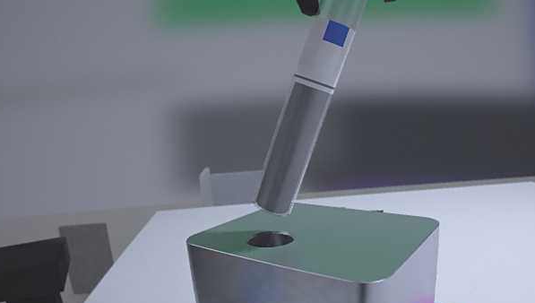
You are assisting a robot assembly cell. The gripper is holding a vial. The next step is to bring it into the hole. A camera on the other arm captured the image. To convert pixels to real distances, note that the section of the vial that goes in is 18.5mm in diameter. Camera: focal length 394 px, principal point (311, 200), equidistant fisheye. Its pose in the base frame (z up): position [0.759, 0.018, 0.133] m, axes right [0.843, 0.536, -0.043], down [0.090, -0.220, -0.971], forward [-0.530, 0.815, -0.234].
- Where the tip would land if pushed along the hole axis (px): (273, 235)

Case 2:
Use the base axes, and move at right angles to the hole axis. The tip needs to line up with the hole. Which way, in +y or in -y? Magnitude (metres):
-y, 0.0039 m

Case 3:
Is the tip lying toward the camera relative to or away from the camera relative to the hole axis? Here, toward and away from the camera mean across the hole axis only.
Away

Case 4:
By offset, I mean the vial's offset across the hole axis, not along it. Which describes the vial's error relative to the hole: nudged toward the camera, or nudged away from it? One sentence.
It's nudged away from the camera.

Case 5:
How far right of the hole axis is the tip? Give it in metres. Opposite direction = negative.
+0.0013

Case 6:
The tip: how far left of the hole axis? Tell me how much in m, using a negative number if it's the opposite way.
-0.0013
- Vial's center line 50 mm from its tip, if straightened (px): (264, 99)
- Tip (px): (271, 208)
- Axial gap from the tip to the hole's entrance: 0.0135 m
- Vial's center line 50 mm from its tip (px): (306, 105)
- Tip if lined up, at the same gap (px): (268, 210)

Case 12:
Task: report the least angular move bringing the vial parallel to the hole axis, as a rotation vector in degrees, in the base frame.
[9, -20, 0]
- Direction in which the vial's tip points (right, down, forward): [-0.33, 0.90, 0.28]
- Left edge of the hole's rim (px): (247, 240)

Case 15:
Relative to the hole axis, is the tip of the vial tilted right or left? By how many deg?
Left, 21°

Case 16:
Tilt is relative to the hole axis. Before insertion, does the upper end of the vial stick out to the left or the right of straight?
right

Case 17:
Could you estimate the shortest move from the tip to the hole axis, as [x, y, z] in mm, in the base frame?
[1.5, -3.9, 0.0]

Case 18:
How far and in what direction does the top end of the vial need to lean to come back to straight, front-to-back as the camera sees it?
6° away from the camera

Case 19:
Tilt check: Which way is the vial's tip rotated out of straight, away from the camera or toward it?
The tip is rotated 6° away from the camera.
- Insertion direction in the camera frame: [0.04, 0.97, 0.23]
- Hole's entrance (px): (270, 238)
